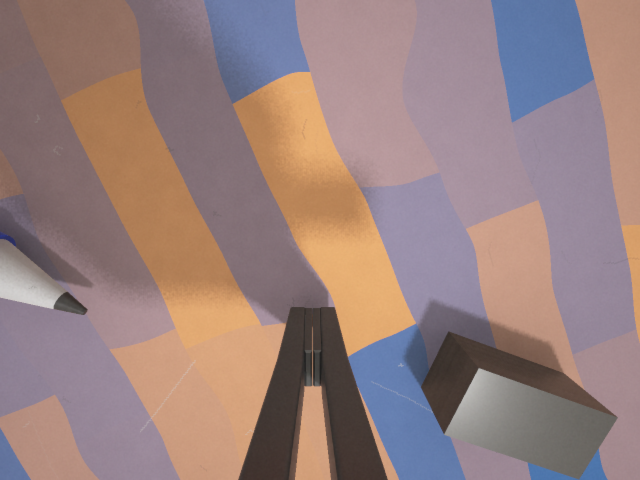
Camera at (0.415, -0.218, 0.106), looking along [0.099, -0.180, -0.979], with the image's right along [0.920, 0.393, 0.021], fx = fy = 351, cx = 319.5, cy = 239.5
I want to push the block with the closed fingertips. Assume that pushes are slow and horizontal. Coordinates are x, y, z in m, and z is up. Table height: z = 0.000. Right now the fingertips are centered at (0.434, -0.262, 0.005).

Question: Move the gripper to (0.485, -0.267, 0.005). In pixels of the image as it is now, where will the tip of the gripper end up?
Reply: (450, 390)

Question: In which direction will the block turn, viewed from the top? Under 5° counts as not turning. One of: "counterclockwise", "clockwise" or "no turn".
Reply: counterclockwise
